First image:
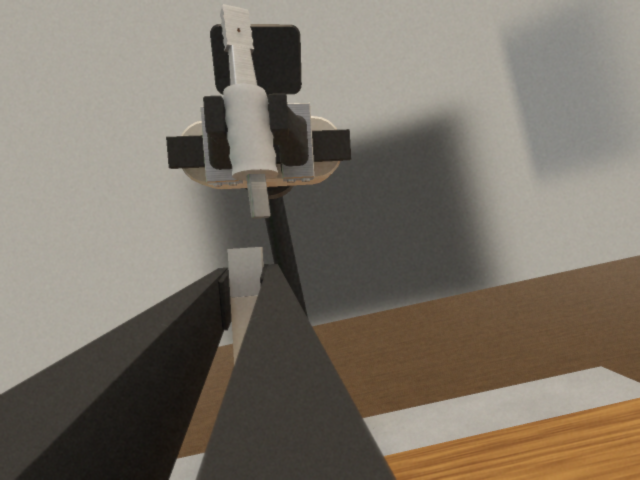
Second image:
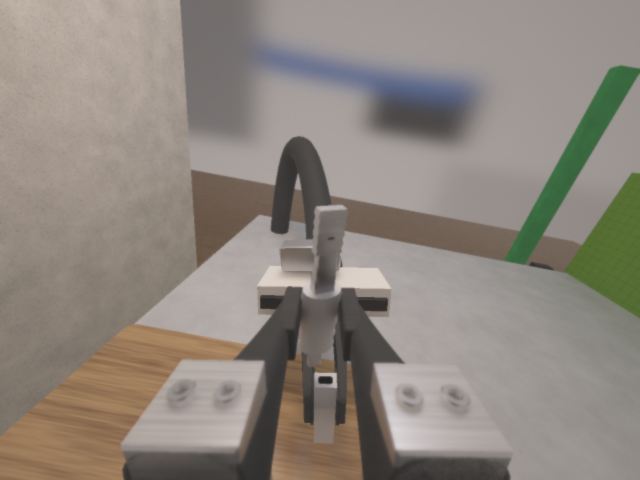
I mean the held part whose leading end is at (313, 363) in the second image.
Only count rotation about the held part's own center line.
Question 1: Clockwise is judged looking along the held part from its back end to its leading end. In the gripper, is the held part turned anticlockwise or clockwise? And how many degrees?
anticlockwise, 23°
